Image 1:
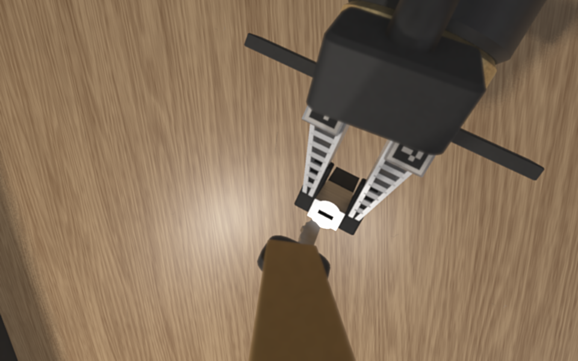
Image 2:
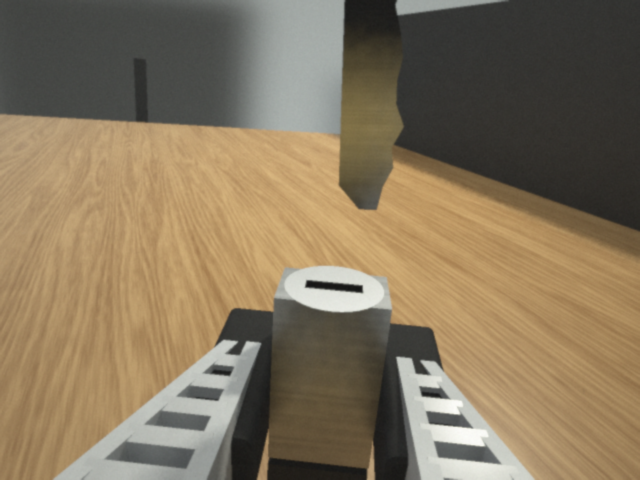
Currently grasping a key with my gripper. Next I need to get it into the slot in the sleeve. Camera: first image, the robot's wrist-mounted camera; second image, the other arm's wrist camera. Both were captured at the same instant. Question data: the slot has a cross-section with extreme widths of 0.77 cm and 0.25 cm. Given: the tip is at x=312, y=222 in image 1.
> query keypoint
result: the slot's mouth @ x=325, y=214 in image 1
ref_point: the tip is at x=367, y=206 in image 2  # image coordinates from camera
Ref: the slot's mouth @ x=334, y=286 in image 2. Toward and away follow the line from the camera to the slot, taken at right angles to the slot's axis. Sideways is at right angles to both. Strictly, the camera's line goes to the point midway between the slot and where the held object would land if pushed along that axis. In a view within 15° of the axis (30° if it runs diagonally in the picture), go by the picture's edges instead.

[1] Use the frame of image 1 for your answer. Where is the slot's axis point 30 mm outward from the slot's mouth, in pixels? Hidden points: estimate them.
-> x=307, y=248

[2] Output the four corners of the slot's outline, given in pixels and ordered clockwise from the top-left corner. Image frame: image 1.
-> x=318, y=208, x=334, y=216, x=332, y=221, x=316, y=213

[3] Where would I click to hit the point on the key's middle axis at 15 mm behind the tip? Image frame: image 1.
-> x=306, y=236

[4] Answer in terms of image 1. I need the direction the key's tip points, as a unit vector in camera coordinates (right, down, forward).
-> [0.22, -0.25, 0.94]

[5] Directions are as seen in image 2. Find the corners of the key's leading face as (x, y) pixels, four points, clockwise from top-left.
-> x=358, y=203, x=376, y=203, x=376, y=210, x=358, y=209

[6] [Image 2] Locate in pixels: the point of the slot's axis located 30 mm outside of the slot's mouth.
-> x=356, y=39

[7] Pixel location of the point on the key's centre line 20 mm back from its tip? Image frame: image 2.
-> x=379, y=26

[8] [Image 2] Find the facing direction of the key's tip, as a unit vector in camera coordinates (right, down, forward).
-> [-0.01, 0.89, 0.46]

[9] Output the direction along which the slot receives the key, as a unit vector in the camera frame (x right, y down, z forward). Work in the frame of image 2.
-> [-0.07, 0.93, 0.35]

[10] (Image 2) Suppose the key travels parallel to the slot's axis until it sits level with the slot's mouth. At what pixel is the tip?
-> x=358, y=289

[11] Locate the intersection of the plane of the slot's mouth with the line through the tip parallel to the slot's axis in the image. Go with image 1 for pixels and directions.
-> x=319, y=211

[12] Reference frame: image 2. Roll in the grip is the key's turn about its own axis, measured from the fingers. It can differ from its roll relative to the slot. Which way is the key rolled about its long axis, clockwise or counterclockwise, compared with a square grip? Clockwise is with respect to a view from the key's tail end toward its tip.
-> Clockwise

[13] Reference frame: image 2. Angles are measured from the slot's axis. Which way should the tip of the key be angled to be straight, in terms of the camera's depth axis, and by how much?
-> Toward the camera, 7°

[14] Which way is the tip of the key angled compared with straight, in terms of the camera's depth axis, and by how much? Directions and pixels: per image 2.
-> Away from the camera, 7°

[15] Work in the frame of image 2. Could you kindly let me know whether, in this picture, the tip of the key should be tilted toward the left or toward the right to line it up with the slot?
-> The tip should be tilted toward the left.
